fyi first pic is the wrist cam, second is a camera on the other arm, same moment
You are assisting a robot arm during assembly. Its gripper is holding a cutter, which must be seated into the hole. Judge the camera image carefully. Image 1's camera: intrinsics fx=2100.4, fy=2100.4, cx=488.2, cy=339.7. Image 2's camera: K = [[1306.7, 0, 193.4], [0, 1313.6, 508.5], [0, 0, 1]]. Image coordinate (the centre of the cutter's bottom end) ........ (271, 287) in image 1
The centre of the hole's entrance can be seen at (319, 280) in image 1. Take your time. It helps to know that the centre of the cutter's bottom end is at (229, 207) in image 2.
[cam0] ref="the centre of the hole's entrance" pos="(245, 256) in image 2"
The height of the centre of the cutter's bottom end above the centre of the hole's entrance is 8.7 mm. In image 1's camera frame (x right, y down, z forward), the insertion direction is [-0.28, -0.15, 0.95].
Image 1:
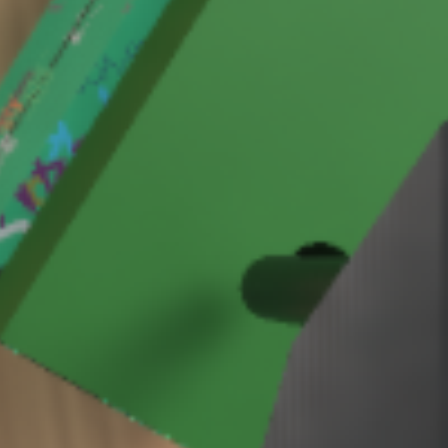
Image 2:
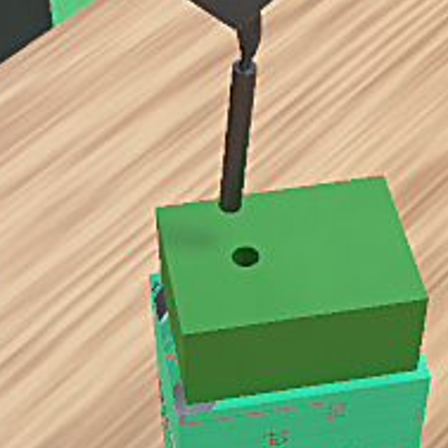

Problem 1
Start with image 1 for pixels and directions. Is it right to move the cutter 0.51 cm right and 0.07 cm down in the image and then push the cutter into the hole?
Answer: No. Swing the cutter's back end 2° left and 6° down in the image, pivoting on its leading end. Then make that move, and guide it straight in.
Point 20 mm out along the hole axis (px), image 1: (384, 319)
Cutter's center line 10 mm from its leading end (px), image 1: (305, 291)
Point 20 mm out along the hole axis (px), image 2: (245, 176)
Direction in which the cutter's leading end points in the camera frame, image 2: [-0.06, 0.60, 0.80]
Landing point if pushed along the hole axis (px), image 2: (230, 241)
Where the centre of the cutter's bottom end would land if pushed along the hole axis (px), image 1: (249, 272)
